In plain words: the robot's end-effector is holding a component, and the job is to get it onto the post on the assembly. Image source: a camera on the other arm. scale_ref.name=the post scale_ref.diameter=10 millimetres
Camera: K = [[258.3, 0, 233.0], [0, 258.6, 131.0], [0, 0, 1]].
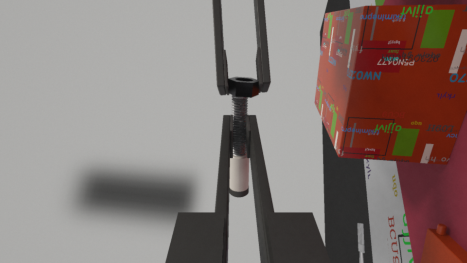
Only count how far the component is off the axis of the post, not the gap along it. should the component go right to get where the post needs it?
no

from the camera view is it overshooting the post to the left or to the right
to the right

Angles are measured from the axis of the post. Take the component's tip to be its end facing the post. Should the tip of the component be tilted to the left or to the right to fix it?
The tip should be tilted to the right.

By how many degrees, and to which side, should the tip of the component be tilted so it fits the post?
4° to the right
